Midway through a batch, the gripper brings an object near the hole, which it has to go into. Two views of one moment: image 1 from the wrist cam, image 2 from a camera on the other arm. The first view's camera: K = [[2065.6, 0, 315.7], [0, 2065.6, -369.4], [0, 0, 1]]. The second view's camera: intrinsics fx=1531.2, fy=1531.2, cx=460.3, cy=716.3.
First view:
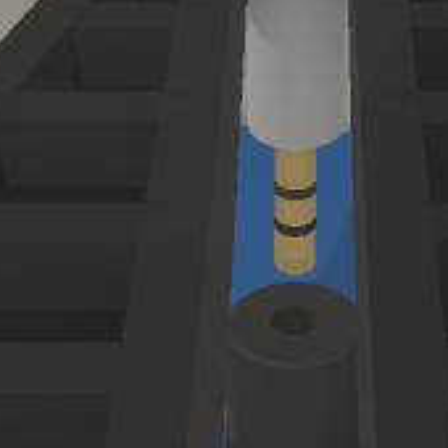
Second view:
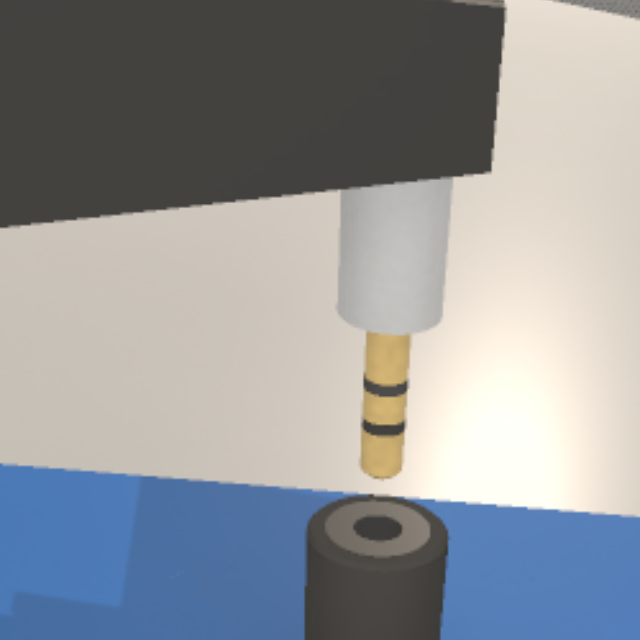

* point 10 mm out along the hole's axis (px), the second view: (383, 422)
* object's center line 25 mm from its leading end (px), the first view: (297, 6)
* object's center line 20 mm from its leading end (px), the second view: (394, 235)
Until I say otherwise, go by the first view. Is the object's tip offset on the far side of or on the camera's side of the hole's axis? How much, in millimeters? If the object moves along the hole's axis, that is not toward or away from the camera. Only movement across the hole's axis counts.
0.0 mm
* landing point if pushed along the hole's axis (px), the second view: (377, 528)
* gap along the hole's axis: 5.5 mm
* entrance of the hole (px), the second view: (378, 528)
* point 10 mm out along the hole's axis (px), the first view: (294, 221)
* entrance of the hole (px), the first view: (294, 320)
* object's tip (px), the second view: (380, 471)
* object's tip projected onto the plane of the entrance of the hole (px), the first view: (294, 321)
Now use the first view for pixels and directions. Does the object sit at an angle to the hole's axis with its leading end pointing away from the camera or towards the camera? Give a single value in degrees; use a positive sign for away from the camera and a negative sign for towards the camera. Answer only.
0
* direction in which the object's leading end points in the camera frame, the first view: [-0.01, 0.95, 0.30]
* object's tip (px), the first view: (294, 267)
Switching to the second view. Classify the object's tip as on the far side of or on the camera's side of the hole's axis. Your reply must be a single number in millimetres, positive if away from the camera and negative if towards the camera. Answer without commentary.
0.0
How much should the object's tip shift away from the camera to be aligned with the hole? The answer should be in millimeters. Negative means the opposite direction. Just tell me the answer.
0.0
